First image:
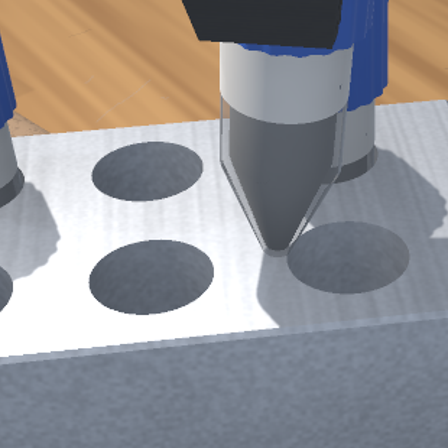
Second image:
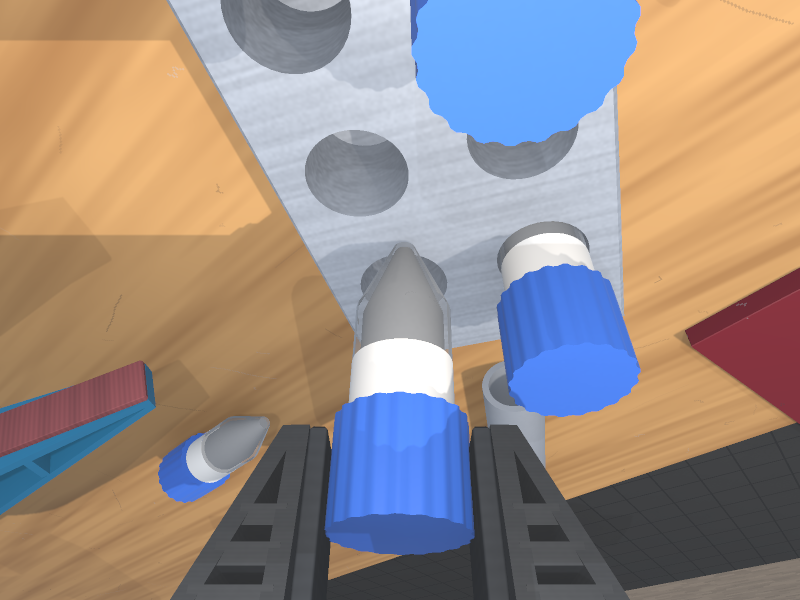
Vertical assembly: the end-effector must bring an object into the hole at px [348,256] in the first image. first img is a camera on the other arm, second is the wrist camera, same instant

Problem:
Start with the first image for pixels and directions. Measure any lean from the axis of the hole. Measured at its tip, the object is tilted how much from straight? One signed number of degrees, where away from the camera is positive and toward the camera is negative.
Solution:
+2°
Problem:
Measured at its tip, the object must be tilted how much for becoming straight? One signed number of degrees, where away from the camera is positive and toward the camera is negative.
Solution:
-2°
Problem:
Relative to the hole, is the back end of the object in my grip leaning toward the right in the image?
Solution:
Yes
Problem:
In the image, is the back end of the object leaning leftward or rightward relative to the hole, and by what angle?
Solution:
Rightward, 6°
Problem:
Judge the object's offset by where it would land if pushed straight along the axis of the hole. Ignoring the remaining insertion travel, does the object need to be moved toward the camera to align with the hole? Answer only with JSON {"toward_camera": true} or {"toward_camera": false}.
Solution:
{"toward_camera": true}
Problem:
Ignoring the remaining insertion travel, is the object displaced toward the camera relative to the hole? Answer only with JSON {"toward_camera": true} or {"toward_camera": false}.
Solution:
{"toward_camera": false}
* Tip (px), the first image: (276, 248)
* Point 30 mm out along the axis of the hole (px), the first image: (343, 14)
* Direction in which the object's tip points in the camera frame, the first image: [-0.08, 0.70, 0.71]
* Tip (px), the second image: (404, 249)
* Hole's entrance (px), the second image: (403, 285)
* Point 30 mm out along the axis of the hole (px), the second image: (405, 445)
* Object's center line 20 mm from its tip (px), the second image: (402, 357)
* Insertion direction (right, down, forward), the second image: [0.00, -0.74, 0.68]
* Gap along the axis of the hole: 0.0003 m
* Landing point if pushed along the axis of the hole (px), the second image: (404, 247)
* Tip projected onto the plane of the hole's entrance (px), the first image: (276, 250)
